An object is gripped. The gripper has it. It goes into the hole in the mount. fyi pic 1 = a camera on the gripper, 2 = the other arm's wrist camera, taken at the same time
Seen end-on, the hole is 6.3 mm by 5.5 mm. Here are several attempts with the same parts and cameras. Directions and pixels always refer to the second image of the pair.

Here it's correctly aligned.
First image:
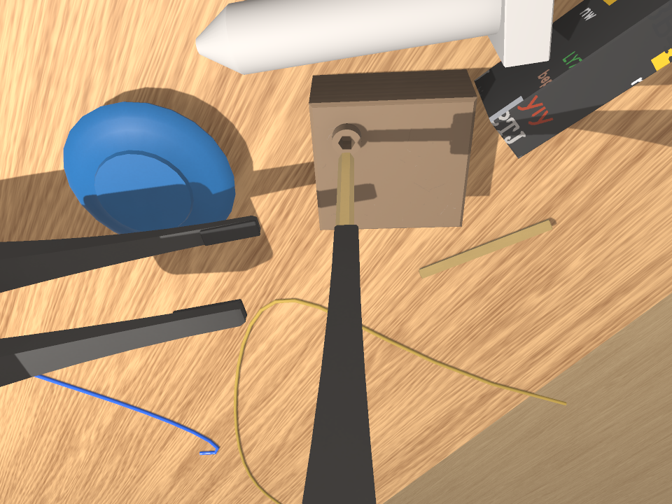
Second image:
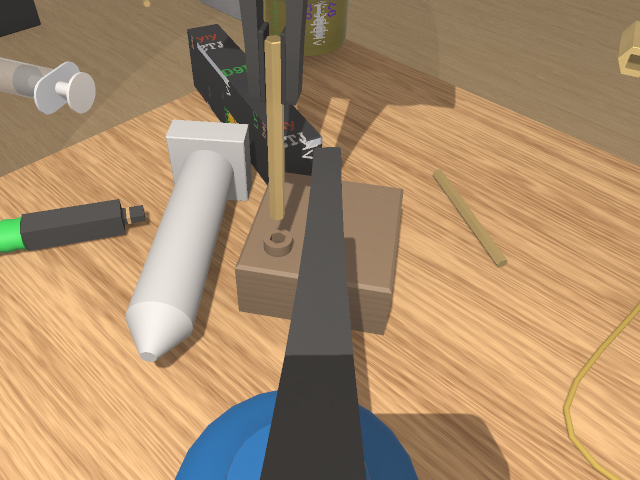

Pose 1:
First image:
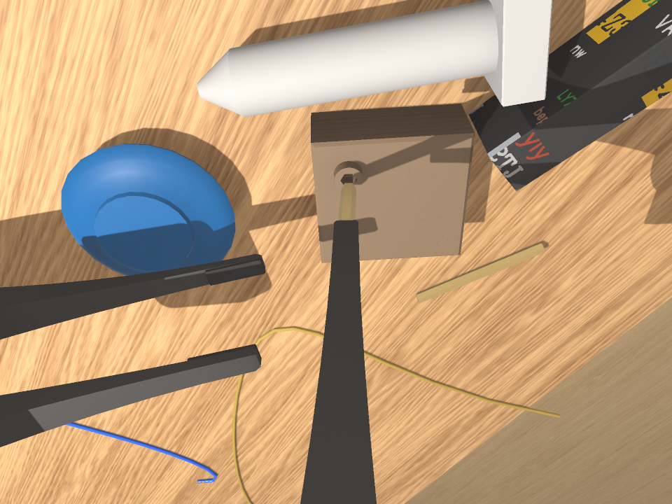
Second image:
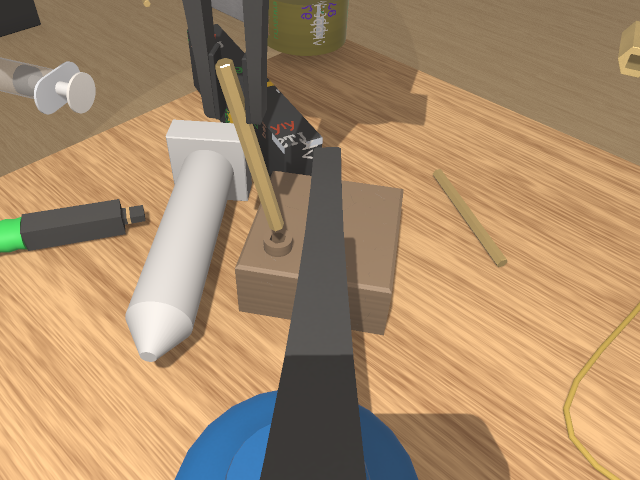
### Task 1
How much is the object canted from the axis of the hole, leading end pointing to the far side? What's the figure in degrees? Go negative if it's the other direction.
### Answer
+1

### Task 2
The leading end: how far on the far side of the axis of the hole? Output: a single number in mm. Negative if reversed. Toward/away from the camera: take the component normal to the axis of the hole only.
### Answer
-0.3

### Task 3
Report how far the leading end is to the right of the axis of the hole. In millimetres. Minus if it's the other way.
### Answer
-0.2

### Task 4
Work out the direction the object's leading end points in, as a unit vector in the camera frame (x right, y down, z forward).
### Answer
[0.18, 0.68, 0.71]

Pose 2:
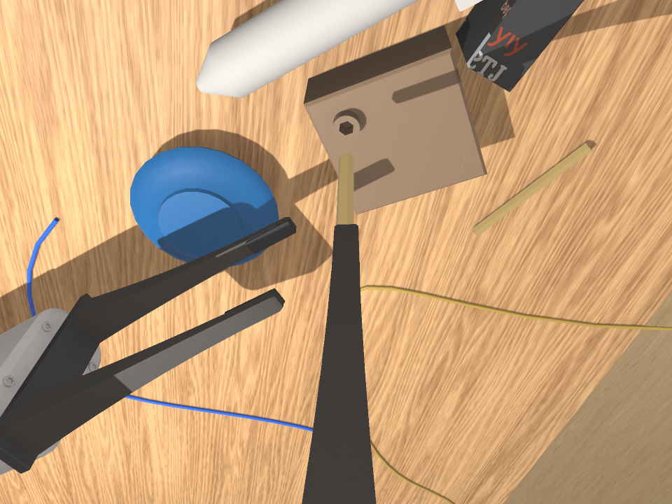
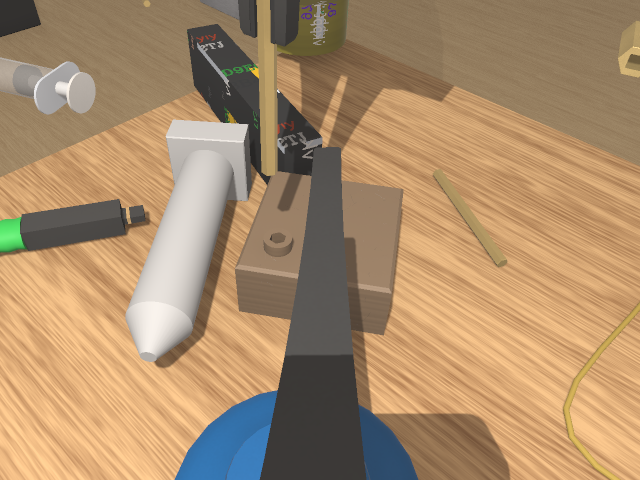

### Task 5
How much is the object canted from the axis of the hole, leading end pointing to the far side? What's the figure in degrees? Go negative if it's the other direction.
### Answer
-1

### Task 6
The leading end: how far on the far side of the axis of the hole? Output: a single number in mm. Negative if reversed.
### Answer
+2.6

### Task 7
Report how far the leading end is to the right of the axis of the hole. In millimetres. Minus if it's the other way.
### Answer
-2.4

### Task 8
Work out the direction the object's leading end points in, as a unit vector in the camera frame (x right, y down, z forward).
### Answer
[-0.05, 0.72, 0.69]

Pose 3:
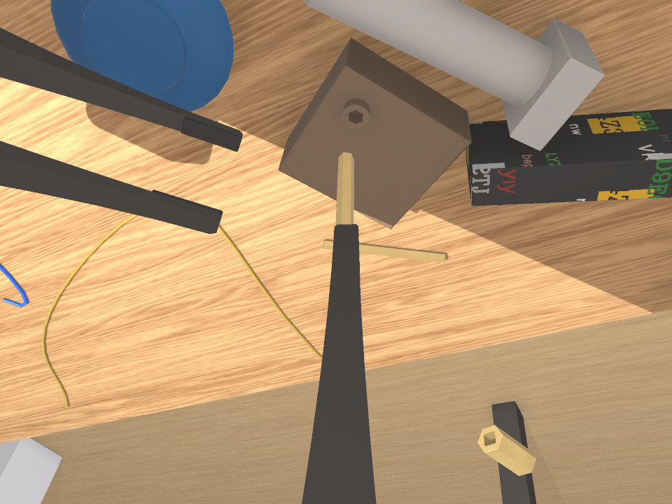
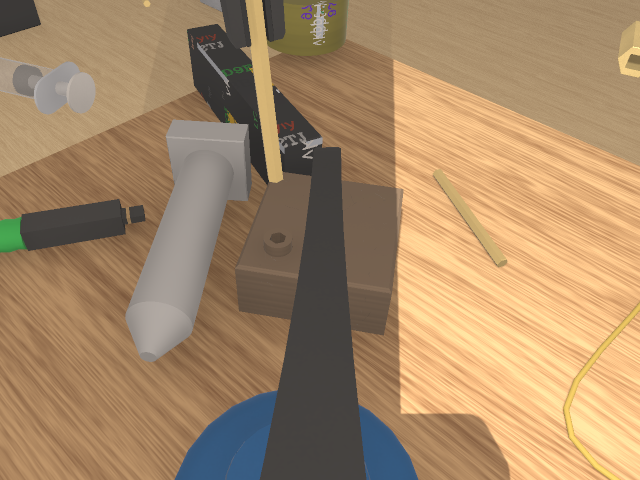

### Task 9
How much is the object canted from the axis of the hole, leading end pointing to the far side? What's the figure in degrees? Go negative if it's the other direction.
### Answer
-3

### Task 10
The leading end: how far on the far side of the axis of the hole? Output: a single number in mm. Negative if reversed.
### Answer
-1.3

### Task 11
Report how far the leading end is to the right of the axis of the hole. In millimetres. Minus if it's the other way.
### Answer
-0.3

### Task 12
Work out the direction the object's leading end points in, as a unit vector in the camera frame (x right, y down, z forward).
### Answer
[0.05, 0.75, 0.66]

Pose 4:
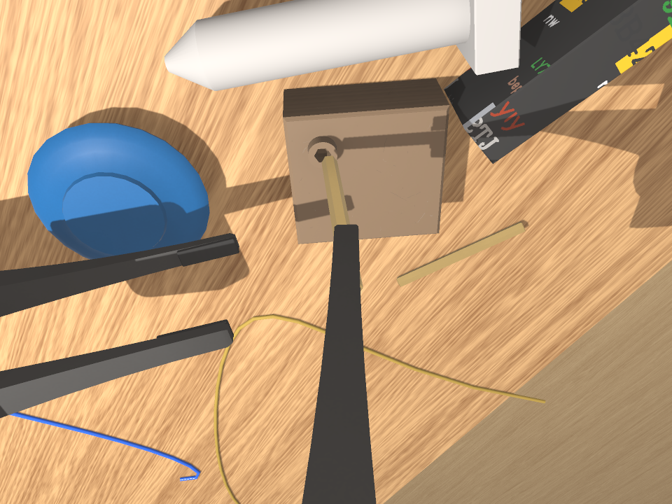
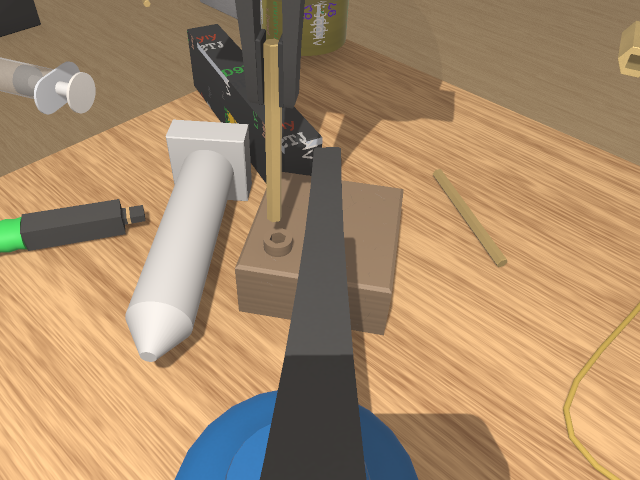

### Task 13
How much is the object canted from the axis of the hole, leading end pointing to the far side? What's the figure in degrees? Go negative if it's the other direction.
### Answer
-2

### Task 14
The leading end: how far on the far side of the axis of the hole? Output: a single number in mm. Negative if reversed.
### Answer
+2.5

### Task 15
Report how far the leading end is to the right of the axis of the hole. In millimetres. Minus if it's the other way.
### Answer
-1.1

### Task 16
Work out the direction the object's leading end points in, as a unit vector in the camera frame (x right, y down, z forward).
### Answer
[-0.05, 0.74, 0.67]

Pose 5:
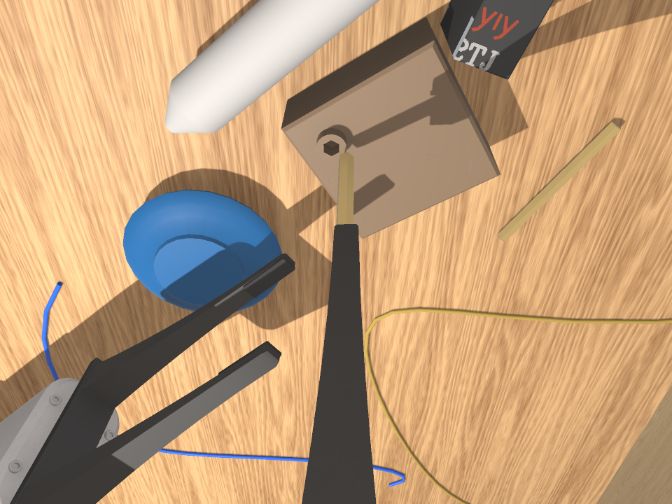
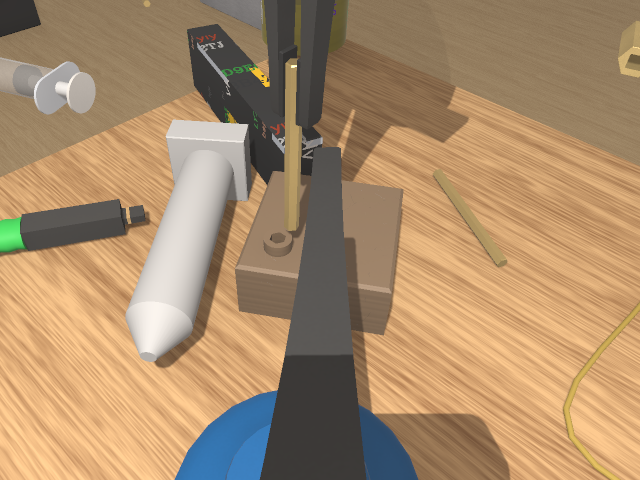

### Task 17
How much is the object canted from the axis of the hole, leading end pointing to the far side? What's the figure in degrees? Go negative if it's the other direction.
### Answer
+1

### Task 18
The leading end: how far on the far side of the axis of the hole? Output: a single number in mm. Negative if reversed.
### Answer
+2.4

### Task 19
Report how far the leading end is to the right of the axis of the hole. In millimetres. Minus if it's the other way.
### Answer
+5.2

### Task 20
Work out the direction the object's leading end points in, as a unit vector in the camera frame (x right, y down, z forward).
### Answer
[-0.05, 0.70, 0.71]
